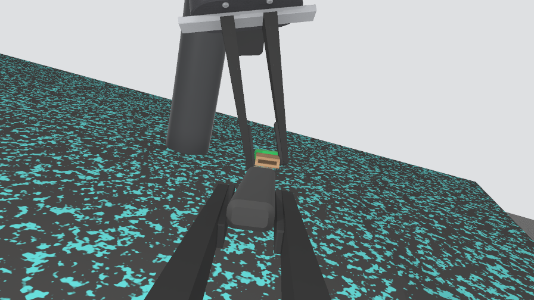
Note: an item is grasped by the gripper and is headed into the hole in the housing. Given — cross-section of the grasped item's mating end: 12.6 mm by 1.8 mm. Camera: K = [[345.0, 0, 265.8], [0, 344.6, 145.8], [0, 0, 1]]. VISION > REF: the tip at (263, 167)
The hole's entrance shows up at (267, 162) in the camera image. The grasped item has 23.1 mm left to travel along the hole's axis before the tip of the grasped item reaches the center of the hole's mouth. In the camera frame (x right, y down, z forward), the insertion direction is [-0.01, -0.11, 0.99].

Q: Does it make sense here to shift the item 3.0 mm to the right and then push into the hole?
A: Not yet. Swing the item's rear end 2 degrees to the right and 2 degrees toward the bottom of the picture, pivoting on its tip. Then make that move, and push it straight in.
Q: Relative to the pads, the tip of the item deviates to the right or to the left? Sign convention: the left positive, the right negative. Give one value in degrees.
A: -2
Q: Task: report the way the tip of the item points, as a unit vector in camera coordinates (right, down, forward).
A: [0.03, -0.07, 1.00]
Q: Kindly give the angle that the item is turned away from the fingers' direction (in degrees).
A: 12 degrees
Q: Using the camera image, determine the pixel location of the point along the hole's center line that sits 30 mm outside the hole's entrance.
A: (268, 169)
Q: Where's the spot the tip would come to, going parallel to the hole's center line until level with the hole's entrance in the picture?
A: (263, 162)
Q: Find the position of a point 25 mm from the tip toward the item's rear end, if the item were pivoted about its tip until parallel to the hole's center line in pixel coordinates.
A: (263, 175)
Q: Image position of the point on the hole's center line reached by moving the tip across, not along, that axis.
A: (267, 168)
